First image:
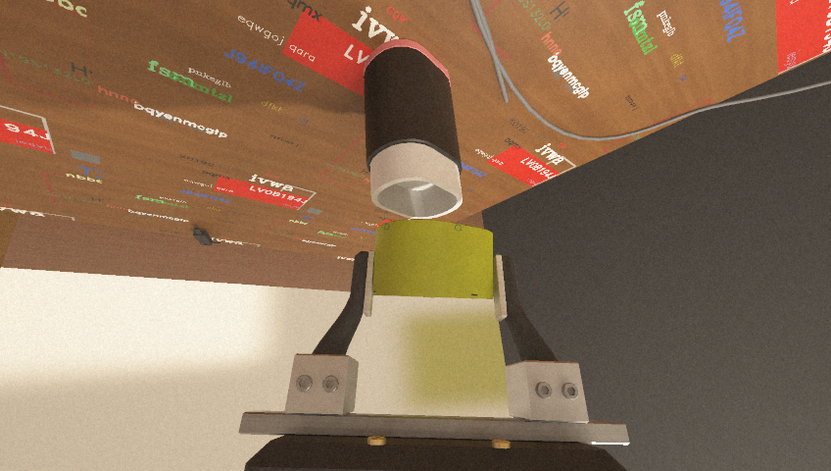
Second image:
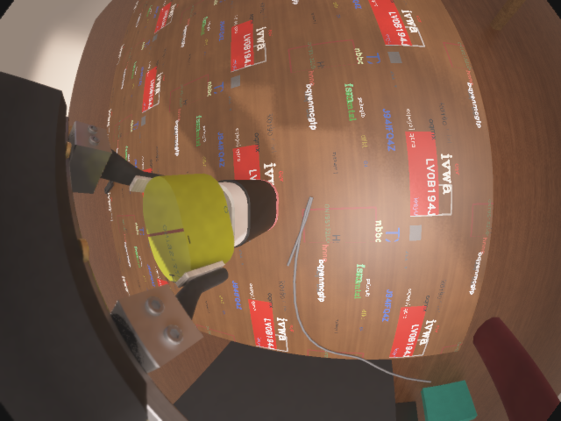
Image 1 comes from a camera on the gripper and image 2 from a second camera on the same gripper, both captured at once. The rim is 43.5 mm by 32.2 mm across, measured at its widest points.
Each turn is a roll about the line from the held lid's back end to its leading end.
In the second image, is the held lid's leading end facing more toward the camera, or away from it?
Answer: away
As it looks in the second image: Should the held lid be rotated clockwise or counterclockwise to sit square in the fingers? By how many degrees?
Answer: 32° counterclockwise
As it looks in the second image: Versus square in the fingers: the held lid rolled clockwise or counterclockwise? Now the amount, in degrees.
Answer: 32° clockwise
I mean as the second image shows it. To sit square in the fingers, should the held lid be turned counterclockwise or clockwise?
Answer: counterclockwise
